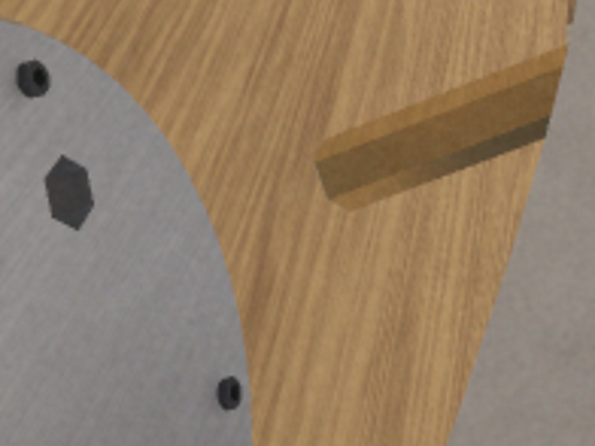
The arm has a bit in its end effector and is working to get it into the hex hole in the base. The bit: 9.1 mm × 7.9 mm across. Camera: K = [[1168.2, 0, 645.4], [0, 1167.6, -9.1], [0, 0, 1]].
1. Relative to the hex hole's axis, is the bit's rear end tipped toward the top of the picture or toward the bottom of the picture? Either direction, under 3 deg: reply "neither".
Up
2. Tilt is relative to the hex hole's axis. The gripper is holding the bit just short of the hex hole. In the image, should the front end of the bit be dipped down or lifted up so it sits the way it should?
up
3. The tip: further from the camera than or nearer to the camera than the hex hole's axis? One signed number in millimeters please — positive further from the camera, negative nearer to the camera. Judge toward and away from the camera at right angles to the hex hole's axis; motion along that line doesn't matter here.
-1
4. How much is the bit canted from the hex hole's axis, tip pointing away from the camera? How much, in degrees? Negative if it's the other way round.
4
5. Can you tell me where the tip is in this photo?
(333, 177)
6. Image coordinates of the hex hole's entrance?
(69, 192)
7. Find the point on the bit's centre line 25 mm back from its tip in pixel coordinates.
(520, 105)
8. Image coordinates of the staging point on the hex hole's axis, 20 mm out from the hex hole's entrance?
(217, 159)
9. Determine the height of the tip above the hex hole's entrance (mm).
35 mm
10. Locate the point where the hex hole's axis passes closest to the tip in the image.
(328, 133)
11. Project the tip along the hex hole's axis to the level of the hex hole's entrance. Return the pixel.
(71, 235)
